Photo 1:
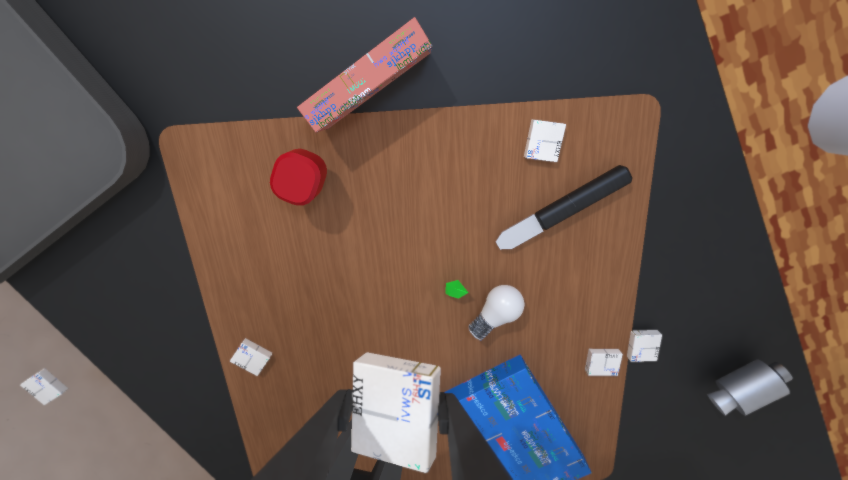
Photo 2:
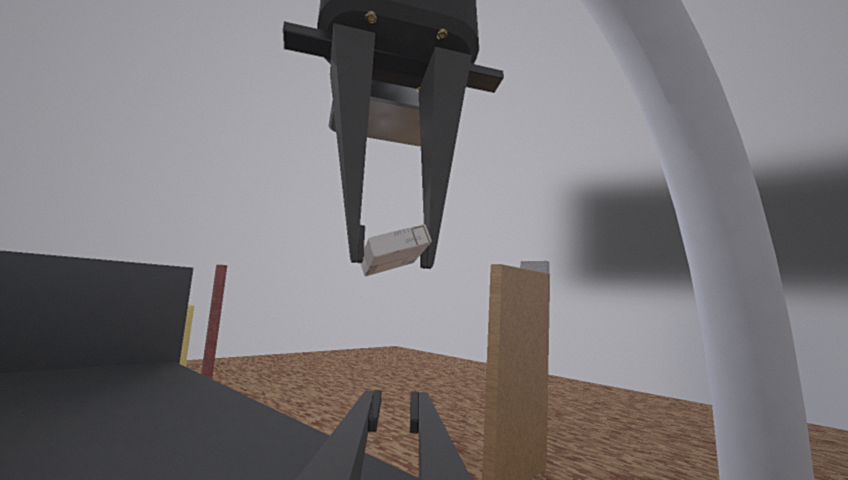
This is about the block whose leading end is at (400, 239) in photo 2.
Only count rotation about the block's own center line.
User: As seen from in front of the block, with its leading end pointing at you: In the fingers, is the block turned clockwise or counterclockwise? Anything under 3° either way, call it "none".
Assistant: counterclockwise
